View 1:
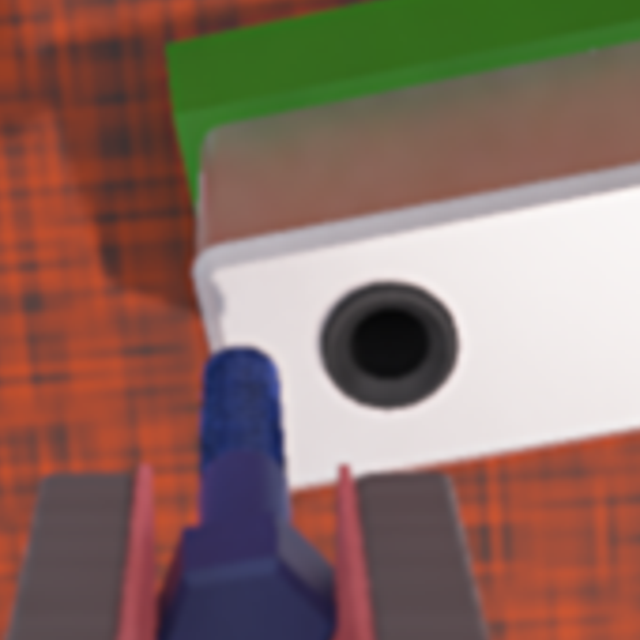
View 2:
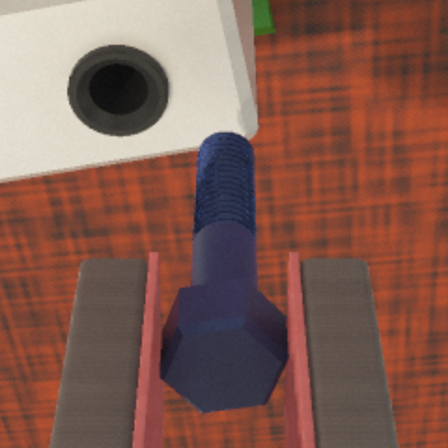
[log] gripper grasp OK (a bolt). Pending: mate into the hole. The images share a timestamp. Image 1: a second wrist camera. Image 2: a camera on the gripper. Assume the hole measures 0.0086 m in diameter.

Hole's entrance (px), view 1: (390,351)
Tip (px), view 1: (241,378)
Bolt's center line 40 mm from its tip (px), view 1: (247,625)
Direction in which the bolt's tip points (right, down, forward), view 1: [0.02, -0.44, 0.90]
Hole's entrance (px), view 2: (117,95)
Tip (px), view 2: (225,154)
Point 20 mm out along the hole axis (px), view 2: (105,174)
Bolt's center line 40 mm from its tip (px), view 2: (223,358)
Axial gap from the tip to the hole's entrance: 11.3 mm
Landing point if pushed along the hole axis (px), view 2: (225,111)
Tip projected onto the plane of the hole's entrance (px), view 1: (241,329)
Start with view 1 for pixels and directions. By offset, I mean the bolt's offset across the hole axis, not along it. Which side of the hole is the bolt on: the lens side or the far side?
the lens side
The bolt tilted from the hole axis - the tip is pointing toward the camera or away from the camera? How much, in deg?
Toward, 0.7°
